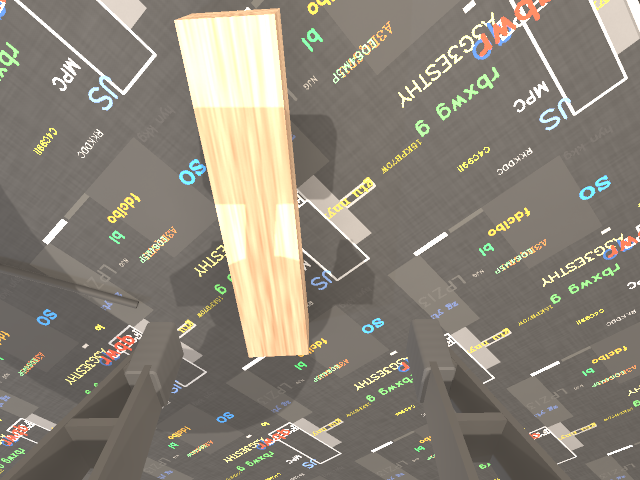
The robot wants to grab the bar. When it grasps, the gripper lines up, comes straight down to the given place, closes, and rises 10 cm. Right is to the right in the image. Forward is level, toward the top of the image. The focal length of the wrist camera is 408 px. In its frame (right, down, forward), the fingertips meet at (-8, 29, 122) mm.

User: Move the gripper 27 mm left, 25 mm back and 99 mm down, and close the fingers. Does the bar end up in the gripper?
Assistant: No.

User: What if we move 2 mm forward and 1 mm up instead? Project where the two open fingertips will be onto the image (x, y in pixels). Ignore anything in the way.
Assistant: (177, 337) and (409, 334)

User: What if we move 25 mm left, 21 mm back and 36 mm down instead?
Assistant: (151, 309) and (321, 307)

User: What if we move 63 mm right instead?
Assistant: (389, 336) and (614, 333)

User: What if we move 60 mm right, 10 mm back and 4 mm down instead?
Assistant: (377, 348) and (587, 345)

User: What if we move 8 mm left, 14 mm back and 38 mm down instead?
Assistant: (192, 290) and (364, 289)

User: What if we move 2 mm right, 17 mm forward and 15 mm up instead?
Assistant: (158, 334) and (435, 331)

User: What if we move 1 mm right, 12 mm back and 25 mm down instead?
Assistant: (207, 309) and (393, 307)
